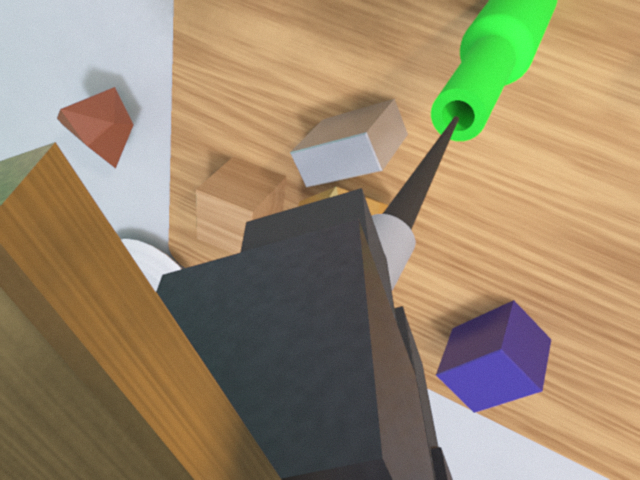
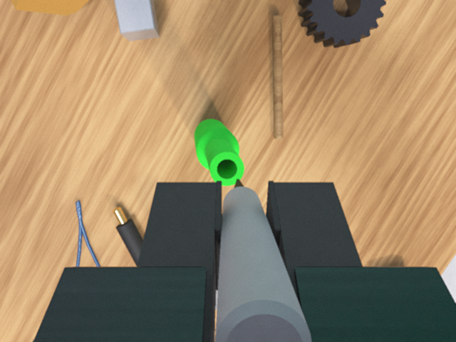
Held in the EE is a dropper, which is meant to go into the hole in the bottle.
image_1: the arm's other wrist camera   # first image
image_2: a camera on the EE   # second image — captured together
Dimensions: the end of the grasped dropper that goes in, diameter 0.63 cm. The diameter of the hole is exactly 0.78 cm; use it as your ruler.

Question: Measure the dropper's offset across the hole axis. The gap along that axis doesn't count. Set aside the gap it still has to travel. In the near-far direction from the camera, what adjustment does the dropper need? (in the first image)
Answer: Move it farther from the camera.
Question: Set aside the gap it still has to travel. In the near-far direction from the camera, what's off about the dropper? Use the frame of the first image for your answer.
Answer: It's too near the camera.
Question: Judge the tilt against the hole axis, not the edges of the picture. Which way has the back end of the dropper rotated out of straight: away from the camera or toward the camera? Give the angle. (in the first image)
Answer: Away from the camera, 7°
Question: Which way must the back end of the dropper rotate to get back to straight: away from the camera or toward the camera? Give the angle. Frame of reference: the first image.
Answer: Toward the camera, 7°
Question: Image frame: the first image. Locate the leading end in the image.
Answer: (456, 118)
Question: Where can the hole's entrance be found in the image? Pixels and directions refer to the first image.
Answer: (458, 115)
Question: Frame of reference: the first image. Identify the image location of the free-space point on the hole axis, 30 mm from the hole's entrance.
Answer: (422, 177)
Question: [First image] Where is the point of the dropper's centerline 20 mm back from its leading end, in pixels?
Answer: (426, 169)
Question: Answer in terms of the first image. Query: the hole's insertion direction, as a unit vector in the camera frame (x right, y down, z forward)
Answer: [0.41, -0.56, 0.72]
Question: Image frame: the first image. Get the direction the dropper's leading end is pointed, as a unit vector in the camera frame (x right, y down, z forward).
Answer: [0.44, -0.64, 0.63]
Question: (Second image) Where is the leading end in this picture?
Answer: (237, 180)
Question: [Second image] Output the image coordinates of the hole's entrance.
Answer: (227, 169)
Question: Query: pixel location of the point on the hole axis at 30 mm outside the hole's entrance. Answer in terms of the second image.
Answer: (236, 188)
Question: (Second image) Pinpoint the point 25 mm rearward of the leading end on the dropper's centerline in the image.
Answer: (239, 193)
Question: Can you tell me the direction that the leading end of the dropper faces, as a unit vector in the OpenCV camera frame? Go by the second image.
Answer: [0.00, -0.13, 0.99]
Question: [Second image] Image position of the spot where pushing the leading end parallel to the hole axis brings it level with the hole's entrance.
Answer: (234, 174)
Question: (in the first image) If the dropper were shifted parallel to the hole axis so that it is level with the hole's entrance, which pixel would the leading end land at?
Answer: (465, 102)
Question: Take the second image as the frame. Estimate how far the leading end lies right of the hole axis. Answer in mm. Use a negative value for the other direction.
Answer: 3.0
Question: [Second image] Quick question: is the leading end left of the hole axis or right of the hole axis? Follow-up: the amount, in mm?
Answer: 3.0 mm right
